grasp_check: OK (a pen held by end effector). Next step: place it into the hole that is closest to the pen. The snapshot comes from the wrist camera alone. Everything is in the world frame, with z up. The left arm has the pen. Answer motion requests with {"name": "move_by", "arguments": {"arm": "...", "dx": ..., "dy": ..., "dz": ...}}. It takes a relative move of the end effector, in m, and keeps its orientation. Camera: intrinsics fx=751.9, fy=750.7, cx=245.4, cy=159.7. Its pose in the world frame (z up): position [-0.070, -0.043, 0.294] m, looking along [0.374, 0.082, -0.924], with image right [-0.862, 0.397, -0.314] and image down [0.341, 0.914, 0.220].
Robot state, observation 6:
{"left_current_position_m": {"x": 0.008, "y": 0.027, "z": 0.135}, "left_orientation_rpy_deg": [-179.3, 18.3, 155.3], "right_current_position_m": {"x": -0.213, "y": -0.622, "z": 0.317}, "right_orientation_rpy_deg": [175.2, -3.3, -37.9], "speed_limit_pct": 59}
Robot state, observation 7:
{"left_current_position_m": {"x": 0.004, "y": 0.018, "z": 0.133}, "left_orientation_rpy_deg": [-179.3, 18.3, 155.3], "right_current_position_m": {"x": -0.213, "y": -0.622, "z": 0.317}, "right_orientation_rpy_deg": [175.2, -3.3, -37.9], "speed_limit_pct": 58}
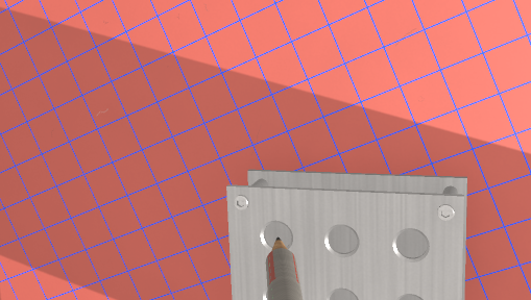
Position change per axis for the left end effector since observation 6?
{"x": -0.004, "y": -0.009, "z": -0.002}

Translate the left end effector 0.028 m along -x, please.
{"name": "move_by", "arguments": {"arm": "left", "dx": -0.028, "dy": 0.000, "dz": 0.000}}

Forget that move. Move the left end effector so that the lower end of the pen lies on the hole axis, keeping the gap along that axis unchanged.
{"name": "move_by", "arguments": {"arm": "left", "dx": 0.002, "dy": 0.000, "dz": 0.000}}
